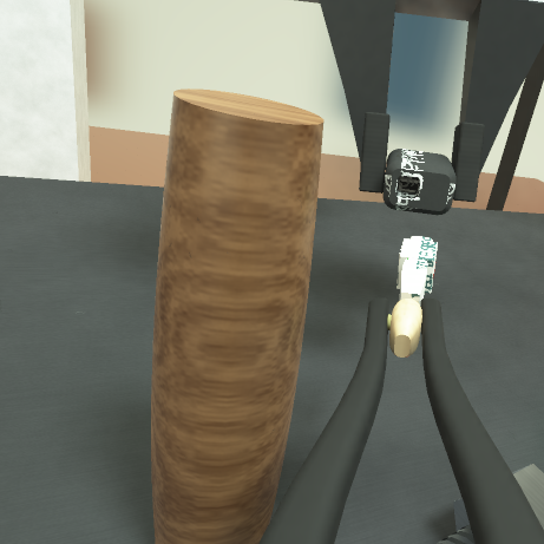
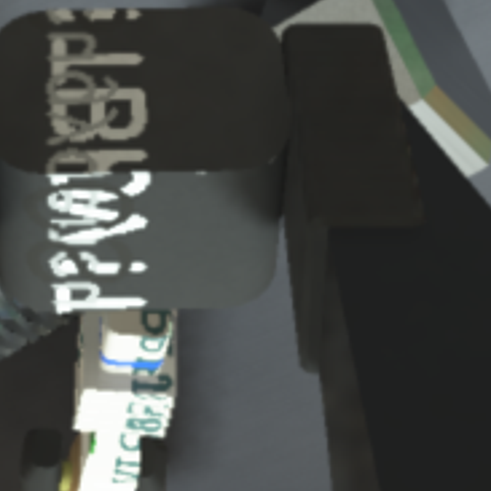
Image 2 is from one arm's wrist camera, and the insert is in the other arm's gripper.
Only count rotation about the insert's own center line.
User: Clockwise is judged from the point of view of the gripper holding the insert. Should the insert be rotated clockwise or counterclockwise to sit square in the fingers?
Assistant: Counterclockwise

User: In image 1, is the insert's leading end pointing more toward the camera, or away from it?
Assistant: Away

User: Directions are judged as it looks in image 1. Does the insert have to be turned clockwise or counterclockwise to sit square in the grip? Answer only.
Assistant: Counterclockwise

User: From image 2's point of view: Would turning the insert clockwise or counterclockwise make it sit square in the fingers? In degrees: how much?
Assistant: 5° clockwise

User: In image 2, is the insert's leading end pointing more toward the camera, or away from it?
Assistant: Toward
